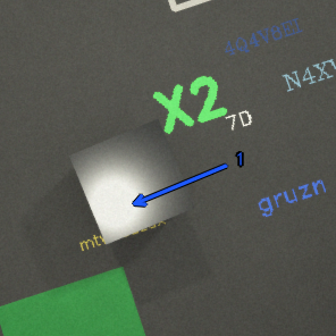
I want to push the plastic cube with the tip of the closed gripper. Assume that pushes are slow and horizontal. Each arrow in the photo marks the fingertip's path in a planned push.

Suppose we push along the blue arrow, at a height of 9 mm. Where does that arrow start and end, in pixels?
From (225, 165) to (134, 203)

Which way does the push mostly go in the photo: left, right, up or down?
left

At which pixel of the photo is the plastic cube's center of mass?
(130, 184)

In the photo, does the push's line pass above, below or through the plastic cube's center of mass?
Below it

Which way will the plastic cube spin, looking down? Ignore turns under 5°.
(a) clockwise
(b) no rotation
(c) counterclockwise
a
